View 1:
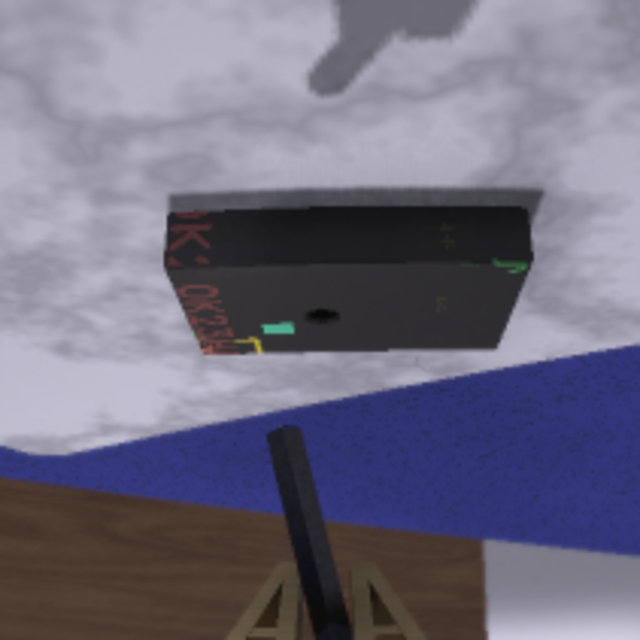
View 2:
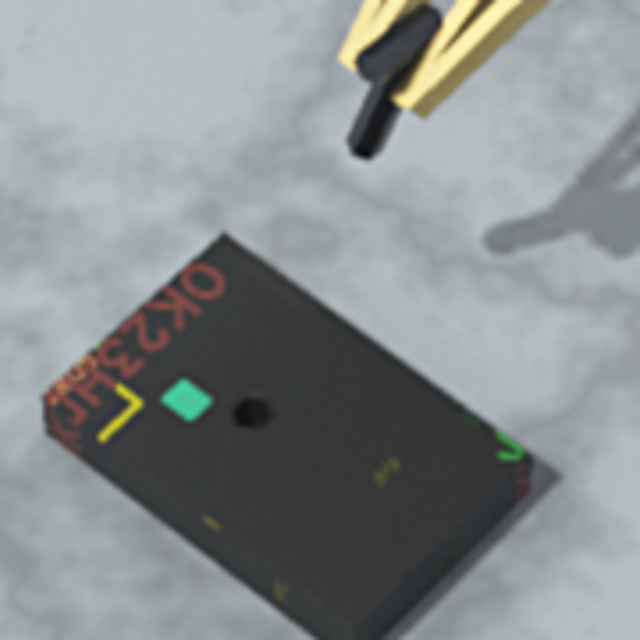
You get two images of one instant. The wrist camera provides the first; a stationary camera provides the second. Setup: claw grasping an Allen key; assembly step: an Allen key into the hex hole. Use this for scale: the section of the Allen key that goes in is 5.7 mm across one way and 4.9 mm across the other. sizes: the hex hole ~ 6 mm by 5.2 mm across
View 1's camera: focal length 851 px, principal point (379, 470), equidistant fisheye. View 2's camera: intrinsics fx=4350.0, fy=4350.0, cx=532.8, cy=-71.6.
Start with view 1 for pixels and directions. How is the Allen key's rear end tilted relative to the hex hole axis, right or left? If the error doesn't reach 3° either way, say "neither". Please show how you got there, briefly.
Tip at (283, 433)
20 mm back along its center line: (316, 569)
If it were straight, that would be at (283, 576)
The difference has a component of 33.2 px right
At about 7.5 px/mm, that's 33.2 / 7.5 = 4.4 mm
Its rear end leans asin(4.4 / 20) = 13° that way, so its tip points left
Answer: Right

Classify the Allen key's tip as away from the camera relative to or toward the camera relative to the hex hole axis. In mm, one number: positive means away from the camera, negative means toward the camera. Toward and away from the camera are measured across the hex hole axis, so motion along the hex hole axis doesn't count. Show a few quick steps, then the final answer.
View 1: tip at (283, 433), hex hole at (322, 316)
View 2: tip at (363, 147), hex hole at (253, 410)
Let g be the gap along the axis, d the offset away from view 1's camera, and s the offset to the right in view 1
s ≈ -6.1 mm
In view 1 it looks 16.1 mm out along the axis: 0.91 g + 0.41 d + 0.01 s = 16.1
In view 2 it looks 37.0 mm out along the axis: 0.56 g - 0.57 d - 0.6 s = 37.0
Solving: g = 30.6 mm, d = -28.5 mm
Answer: -28.5

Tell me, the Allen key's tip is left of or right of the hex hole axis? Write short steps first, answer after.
Tip at (283, 433), hex hole at (322, 316)
Gap along the axis ≈ 30.5 mm
Pushed straight in, it lands at (285, 240)
Its miss has a component of 36.6 px left
Scale that way ≈ 5.98 px/mm
Offset = 36.6 / 5.98 = 6.1 mm
Answer: Left

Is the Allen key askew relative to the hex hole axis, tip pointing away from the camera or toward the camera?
Away

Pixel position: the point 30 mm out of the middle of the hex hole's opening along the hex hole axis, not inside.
(323, 476)

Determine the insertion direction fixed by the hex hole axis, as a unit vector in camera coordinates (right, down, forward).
[-0.03, -0.97, 0.24]

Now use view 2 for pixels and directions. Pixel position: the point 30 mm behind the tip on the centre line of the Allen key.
(417, 31)

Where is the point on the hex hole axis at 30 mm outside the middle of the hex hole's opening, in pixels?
(251, 289)

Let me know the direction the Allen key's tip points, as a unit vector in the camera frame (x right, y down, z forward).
[-0.28, 0.57, 0.77]

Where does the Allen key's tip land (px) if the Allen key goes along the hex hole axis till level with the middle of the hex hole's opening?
(361, 272)

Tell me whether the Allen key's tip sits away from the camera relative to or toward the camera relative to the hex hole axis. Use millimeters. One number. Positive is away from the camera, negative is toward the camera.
24.4

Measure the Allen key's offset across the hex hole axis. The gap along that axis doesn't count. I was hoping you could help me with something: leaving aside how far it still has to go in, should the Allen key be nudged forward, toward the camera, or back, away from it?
forward

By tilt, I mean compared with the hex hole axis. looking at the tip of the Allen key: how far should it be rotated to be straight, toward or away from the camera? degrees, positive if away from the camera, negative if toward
-4°

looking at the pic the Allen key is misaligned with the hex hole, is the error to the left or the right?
to the right

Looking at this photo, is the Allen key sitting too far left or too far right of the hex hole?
It's sitting too far right.
